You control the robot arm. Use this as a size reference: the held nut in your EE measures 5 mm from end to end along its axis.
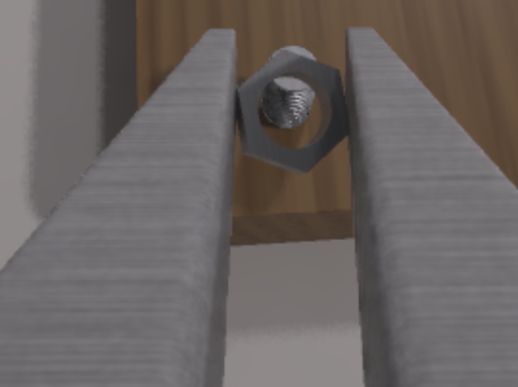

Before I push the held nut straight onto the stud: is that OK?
Not yet. Tilt the held nut's upper end 8° left and 19° away from the camera, pivoting on its bottom. Shift the held nut 13.4 mm away from the camera. Then slide it straight on.
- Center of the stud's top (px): (293,68)
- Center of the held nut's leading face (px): (286,113)
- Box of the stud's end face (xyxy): [268, 44, 319, 91]
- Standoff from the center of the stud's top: 17.0 mm
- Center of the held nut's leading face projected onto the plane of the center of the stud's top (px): (272,181)
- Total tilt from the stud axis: 21°
